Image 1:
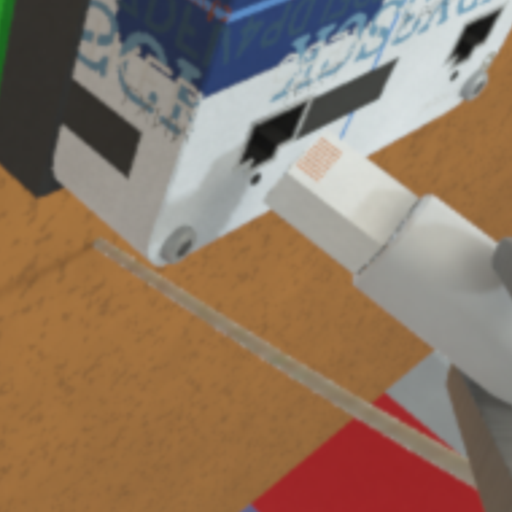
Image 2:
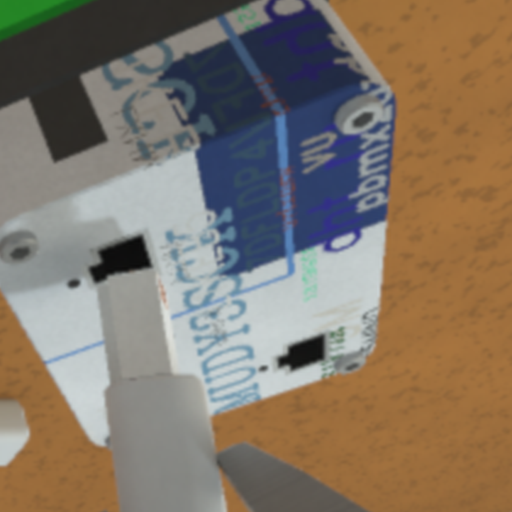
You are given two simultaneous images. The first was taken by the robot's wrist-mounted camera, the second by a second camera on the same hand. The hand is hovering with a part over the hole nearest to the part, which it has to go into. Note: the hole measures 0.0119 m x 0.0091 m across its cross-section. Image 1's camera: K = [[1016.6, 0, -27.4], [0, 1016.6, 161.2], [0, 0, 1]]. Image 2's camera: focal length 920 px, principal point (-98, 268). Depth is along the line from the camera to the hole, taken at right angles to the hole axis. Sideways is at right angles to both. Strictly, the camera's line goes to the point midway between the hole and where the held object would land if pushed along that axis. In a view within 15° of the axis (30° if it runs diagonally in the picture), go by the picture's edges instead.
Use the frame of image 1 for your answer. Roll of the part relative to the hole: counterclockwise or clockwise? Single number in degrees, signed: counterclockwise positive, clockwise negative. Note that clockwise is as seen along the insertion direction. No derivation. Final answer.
3
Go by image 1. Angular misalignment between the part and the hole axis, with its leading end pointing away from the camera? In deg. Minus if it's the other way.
-18
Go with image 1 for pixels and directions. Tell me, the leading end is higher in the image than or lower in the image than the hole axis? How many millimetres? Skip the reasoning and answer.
lower, 1.9 mm
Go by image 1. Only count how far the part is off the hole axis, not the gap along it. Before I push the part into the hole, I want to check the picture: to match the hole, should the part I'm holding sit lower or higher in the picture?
higher
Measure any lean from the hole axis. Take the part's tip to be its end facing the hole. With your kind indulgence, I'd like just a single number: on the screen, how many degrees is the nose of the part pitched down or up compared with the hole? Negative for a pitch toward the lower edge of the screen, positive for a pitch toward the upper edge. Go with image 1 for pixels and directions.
+2°
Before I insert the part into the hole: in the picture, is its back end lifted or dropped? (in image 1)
Dropped
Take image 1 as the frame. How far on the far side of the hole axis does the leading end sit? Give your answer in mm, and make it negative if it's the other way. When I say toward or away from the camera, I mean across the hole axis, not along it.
-2.7
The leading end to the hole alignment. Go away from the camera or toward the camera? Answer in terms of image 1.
away
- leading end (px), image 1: (292, 163)
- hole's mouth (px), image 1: (273, 132)
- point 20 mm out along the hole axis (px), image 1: (396, 220)
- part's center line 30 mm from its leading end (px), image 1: (490, 315)
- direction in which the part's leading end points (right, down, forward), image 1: [-0.73, -0.63, 0.26]
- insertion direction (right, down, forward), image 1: [-0.61, -0.57, 0.55]
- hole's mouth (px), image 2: (126, 262)
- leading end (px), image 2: (137, 282)
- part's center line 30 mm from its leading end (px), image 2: (170, 495)
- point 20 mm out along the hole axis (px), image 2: (174, 376)
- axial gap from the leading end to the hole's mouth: 5.9 mm
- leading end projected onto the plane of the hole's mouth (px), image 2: (123, 251)
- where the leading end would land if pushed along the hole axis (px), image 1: (258, 138)
